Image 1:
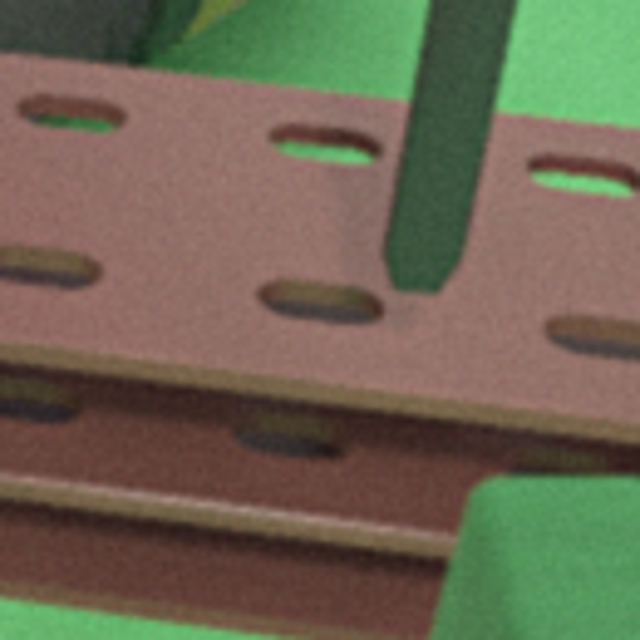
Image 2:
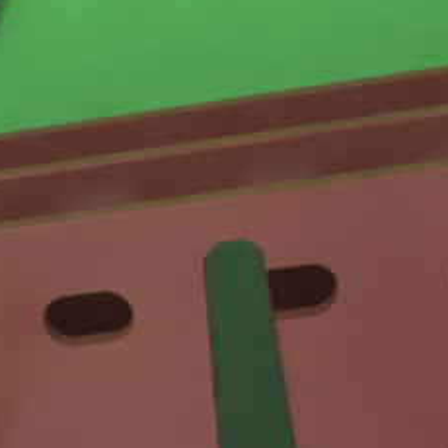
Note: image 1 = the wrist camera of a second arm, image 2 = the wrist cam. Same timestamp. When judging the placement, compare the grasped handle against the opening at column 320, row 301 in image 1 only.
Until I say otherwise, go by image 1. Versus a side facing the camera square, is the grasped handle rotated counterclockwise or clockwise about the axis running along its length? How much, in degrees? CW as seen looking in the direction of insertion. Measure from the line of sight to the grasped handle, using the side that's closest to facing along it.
Hard to tell from this view: probably between 3° clockwise and 26° counterclockwise. I'd look again from closer, or from another side.
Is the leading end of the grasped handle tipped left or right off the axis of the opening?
right
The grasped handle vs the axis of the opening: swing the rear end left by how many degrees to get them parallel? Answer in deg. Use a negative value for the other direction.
-2
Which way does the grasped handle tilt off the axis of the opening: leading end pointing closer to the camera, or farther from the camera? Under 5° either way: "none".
none
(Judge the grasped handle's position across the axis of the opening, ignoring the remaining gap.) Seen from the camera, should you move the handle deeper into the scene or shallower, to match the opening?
Deeper
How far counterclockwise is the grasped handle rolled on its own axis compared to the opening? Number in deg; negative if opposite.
0
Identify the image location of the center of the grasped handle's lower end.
[415, 289]
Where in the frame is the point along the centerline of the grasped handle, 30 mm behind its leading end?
[467, 31]
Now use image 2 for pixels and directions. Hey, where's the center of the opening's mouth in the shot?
[291, 293]
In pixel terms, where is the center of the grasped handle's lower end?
[231, 245]
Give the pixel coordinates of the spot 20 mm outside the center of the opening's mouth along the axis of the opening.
[298, 362]
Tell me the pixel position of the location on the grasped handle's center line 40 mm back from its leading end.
[251, 403]
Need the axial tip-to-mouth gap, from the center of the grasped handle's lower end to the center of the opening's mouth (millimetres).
12.1 mm
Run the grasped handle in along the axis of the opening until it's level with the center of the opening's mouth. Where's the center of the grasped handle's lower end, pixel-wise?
[229, 207]
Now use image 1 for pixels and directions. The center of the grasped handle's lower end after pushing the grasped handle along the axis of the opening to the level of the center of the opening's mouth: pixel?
[392, 382]
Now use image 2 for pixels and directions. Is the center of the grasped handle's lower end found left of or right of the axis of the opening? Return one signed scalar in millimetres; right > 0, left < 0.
-8.5
